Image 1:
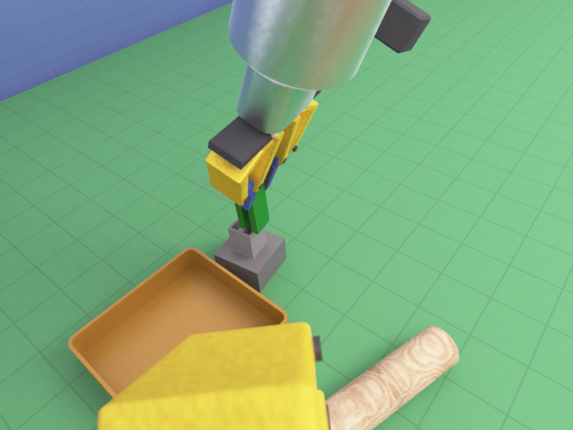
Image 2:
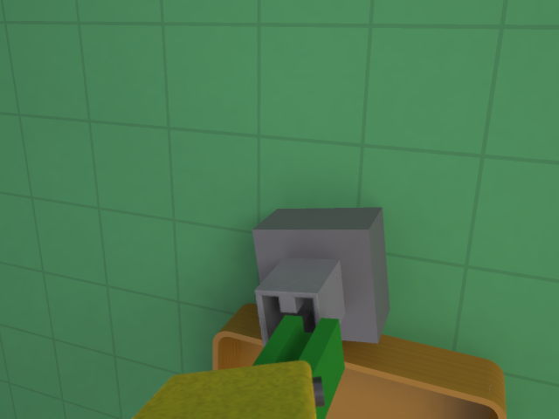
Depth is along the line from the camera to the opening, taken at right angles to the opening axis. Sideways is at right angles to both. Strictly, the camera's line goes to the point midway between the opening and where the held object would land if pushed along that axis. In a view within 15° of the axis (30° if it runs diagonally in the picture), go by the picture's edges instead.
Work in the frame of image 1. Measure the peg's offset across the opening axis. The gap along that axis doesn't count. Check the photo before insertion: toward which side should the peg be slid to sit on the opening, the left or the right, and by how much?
The left, 6.6 mm
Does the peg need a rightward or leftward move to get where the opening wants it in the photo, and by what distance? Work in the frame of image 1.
Leftward, 6.6 mm
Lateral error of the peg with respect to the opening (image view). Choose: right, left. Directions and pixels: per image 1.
Right
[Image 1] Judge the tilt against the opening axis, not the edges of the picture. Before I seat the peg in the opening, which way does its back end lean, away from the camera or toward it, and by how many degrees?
Toward the camera, by 2 degrees.
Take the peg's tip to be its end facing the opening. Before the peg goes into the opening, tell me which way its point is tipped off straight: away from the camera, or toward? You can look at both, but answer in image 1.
Away
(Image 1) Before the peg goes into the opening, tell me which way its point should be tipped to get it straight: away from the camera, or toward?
Toward
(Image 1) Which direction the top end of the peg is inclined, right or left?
It is inclined to the left.
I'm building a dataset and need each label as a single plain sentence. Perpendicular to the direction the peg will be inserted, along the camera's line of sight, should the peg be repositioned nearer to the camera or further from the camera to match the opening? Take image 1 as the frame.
It should be repositioned further from the camera.
